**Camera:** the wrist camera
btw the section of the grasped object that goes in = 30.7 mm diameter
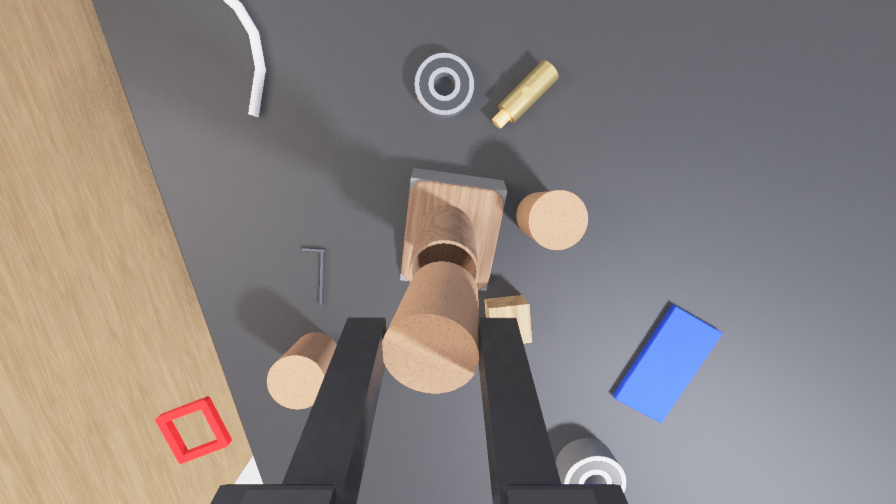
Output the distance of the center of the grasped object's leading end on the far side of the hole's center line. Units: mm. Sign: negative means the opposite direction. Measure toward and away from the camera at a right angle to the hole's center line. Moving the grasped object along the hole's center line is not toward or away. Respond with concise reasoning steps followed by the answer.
Leading end at (443, 292), hole at (444, 272)
Gap along the axis ≈ 28.4 mm
Pushed straight in, it lands at (444, 262)
Its miss has a component of 10.1 px nearer to the camera
Scale that way ≈ 1.83 px/mm
Offset = 10.1 / 1.83 = 5.5 mm
Final answer: -5.5

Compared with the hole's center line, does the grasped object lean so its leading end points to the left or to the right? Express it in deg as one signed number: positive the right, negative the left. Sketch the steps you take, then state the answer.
Leading end at (443, 292)
30 mm back along its center line: (434, 335)
If it were straight, that would be at (442, 335)
The difference has a component of 8.6 px to the left
At about 2.82 px/mm, that's 8.6 / 2.82 = 3.0 mm
Its rear end leans asin(3.0 / 30) = 6° that way, so its leading end points to the right
Final answer: +6
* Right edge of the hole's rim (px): (476, 273)
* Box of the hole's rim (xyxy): [411, 243, 476, 300]
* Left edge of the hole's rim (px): (411, 272)
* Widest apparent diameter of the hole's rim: 64 px
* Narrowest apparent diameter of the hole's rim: 57 px
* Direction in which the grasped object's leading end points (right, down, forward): [0.10, -0.42, 0.90]
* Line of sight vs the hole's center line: 28°
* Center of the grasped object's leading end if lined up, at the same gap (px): (443, 303)
